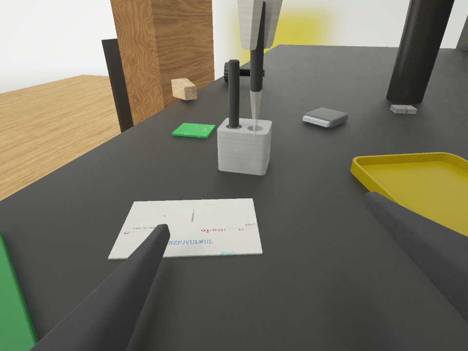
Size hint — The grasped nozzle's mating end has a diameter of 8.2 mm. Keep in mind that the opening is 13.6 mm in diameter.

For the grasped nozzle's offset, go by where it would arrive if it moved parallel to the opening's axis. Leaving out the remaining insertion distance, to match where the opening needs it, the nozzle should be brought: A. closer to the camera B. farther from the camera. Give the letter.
B
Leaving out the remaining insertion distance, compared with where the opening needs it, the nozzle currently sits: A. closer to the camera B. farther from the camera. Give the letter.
A
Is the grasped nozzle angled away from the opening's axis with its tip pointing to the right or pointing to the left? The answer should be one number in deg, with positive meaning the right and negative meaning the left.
1
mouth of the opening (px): [255, 128]
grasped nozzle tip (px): [254, 136]
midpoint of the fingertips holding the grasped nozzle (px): [256, 48]
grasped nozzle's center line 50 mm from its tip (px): [256, 67]
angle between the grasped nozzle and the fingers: 3°
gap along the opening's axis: 1 mm
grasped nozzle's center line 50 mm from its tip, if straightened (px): [257, 66]
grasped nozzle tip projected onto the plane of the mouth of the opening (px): [254, 138]
